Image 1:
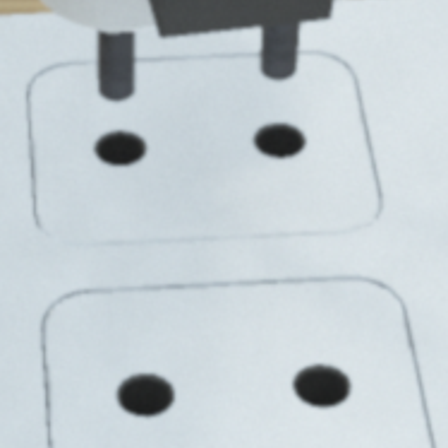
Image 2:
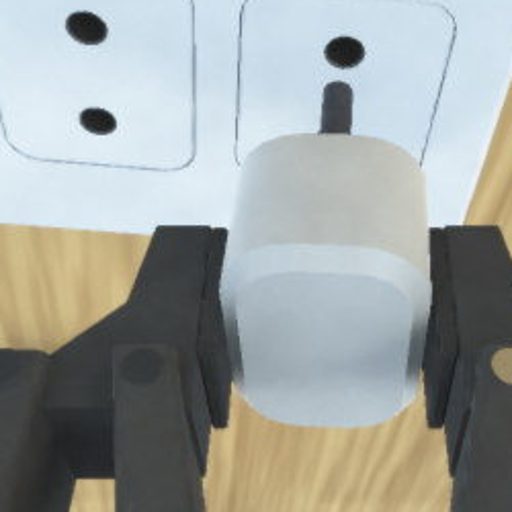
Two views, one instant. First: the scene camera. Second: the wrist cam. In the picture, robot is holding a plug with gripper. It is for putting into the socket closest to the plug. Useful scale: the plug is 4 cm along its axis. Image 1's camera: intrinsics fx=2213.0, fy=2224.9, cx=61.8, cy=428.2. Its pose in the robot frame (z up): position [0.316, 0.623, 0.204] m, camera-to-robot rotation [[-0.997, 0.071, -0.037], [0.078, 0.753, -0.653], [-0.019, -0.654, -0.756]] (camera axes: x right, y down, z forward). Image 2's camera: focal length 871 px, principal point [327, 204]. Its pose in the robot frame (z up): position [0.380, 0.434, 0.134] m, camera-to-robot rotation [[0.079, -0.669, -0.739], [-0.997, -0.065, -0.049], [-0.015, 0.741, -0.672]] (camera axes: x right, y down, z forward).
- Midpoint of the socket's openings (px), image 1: [200, 144]
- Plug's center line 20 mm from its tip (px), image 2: [331, 236]
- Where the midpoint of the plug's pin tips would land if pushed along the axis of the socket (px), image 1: [195, 144]
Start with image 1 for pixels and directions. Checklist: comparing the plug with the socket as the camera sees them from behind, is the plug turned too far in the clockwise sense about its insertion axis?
No
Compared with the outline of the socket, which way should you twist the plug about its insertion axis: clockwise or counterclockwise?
Twist it clockwise.
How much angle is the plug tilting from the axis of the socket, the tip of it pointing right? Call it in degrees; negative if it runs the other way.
0
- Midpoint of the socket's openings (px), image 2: [337, 99]
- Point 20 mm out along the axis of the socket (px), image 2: [336, 189]
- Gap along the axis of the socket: 10 mm
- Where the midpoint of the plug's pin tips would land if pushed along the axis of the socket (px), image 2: [338, 96]
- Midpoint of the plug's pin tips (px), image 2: [337, 138]
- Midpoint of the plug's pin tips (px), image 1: [197, 81]
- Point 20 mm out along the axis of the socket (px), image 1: [205, 9]
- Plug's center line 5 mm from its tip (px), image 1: [198, 48]
